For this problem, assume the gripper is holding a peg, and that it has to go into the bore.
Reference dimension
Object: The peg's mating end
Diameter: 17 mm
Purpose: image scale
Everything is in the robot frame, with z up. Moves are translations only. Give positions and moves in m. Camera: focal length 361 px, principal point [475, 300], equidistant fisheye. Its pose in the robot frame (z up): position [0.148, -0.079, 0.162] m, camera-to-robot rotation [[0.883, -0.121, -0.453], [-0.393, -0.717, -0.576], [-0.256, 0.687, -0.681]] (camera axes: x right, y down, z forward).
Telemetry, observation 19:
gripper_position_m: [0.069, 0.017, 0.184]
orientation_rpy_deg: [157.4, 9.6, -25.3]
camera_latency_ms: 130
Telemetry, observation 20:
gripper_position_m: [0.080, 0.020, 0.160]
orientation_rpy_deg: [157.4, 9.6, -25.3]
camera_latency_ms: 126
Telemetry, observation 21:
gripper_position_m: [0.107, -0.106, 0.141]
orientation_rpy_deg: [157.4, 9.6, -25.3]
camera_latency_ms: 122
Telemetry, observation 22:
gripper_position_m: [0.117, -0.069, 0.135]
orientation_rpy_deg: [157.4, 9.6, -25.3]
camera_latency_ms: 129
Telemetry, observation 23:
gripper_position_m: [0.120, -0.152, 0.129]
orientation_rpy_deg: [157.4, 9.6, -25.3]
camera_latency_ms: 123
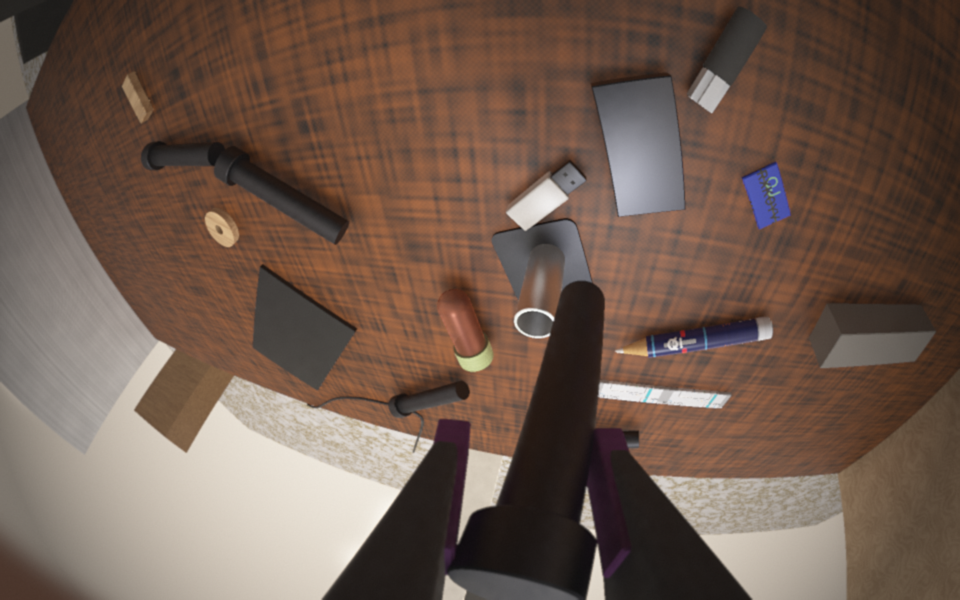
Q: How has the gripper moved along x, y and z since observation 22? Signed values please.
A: [0.003, -0.083, -0.006]
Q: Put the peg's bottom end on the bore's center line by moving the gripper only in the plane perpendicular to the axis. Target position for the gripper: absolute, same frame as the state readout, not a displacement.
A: [0.093, -0.175, 0.129]
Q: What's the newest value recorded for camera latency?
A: 123 ms
